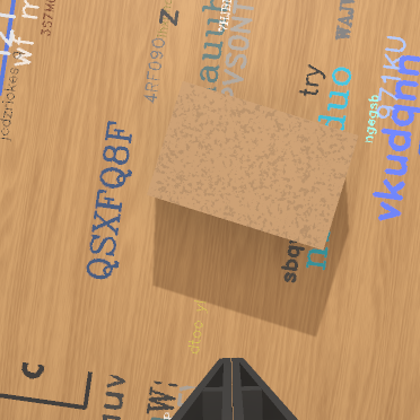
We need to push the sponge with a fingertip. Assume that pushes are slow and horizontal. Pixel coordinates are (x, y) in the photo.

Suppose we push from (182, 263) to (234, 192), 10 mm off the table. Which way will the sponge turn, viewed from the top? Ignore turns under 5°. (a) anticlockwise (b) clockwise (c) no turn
c
